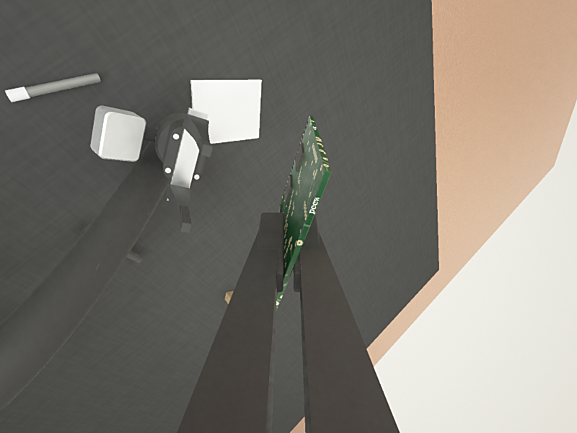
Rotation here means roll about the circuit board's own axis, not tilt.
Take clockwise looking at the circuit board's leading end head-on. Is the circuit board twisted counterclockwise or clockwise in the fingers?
counterclockwise
